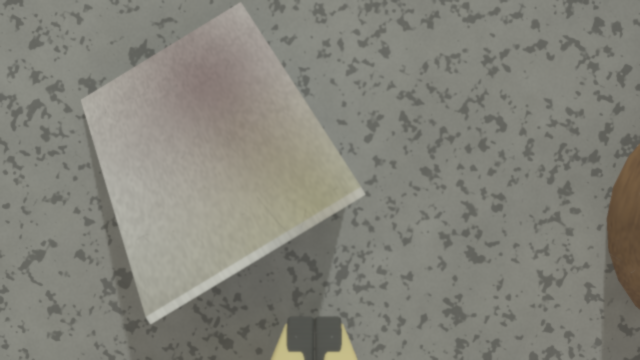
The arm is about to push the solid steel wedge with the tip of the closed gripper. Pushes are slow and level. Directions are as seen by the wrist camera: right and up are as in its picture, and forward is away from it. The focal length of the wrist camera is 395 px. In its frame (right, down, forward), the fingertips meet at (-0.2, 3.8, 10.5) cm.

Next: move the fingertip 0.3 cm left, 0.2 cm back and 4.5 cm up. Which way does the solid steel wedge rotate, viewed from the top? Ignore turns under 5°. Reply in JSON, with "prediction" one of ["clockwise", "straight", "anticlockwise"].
{"prediction": "anticlockwise"}
